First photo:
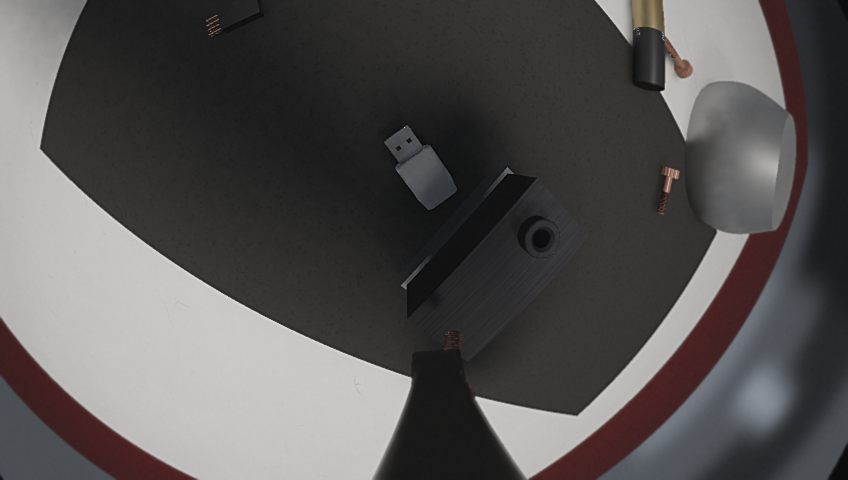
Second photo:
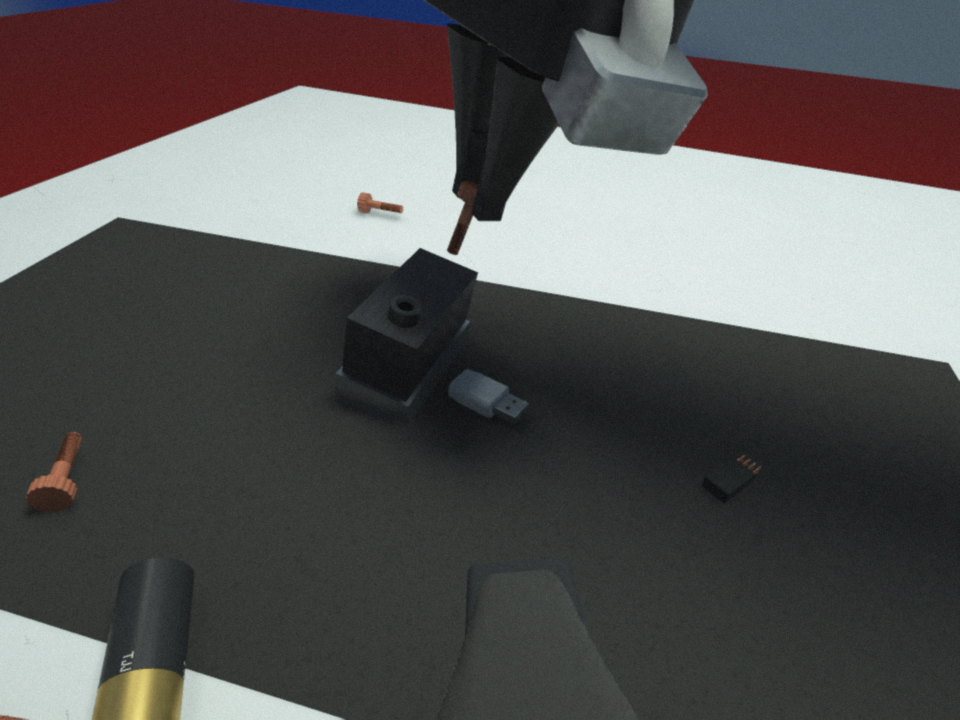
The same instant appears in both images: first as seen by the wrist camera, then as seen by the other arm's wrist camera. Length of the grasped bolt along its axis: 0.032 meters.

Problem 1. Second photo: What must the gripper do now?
Tilt the grasped bolt's tail end 8.0° left and 8.4° closer to the camera, pivoting on its leading end. Shift the grasped bolt 15.3 mm left and 41.1 mm closer to the camera. Then slide it straight in.
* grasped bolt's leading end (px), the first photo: [453, 336]
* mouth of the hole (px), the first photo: [543, 239]
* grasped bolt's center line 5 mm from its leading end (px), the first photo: [453, 345]
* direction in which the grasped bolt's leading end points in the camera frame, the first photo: [0.16, -0.31, 0.94]
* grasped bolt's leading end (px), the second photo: [452, 252]
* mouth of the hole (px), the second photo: [406, 304]
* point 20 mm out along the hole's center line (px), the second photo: [413, 264]
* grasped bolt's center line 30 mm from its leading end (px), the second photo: [475, 193]
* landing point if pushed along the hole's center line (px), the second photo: [450, 259]
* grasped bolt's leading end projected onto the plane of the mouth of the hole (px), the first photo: [452, 330]
